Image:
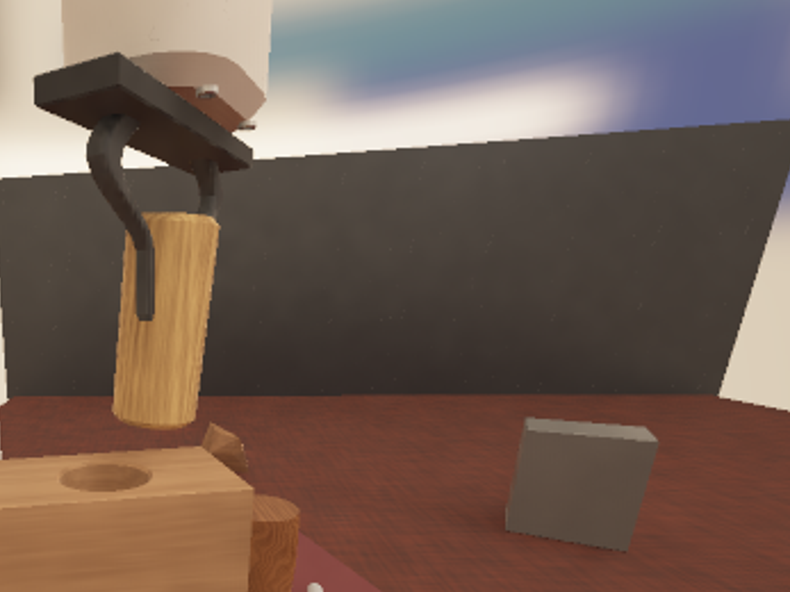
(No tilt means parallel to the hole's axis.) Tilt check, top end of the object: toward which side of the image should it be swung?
Left
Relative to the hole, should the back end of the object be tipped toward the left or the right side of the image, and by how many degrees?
Toward the left side, 5 degrees
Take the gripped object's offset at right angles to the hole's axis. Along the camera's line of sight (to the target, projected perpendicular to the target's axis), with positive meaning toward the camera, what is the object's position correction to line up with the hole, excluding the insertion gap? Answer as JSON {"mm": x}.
{"mm": 19.4}
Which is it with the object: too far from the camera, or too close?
Too far from the camera, 19.4 mm.
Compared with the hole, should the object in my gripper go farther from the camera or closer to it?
It should go closer to the camera.
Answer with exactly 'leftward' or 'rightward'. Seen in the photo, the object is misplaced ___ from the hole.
rightward
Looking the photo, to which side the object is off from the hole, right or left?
Right
